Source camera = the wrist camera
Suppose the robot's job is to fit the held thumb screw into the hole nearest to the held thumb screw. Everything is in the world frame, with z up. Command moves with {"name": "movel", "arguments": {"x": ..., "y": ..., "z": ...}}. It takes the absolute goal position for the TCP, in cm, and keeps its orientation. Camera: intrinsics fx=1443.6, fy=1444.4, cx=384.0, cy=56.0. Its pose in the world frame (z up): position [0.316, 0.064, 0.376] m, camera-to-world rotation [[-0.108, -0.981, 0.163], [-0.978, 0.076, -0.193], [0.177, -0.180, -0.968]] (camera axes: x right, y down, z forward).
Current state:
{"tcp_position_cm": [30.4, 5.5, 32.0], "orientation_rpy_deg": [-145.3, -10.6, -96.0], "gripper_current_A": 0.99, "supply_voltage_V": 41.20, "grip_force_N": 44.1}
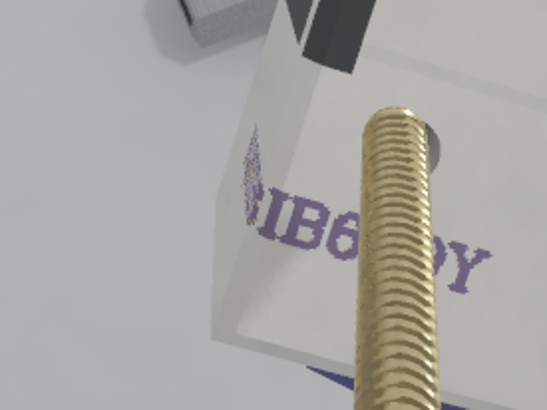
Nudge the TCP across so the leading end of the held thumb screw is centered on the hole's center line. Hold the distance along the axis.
{"name": "movel", "arguments": {"x": 30.1, "y": 5.4, "z": 31.9}}

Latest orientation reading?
[-145.3, -10.6, -96.0]
